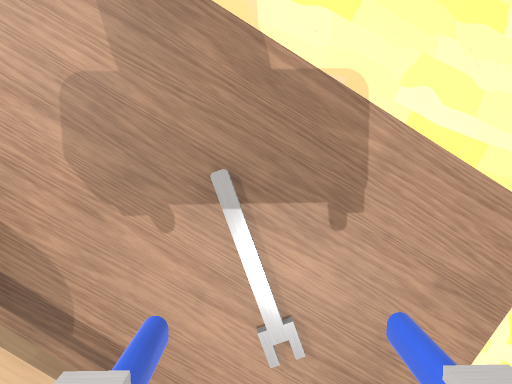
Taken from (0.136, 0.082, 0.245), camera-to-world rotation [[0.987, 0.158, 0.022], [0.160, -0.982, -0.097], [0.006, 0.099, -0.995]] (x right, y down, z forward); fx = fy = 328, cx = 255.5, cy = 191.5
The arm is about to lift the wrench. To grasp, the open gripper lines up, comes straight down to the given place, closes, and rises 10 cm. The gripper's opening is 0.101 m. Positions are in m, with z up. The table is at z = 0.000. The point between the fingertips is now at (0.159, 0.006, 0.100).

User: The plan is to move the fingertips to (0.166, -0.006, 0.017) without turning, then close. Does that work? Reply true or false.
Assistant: false

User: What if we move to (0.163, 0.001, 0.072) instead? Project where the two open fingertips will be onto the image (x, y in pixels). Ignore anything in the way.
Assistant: (187, 315) and (370, 312)
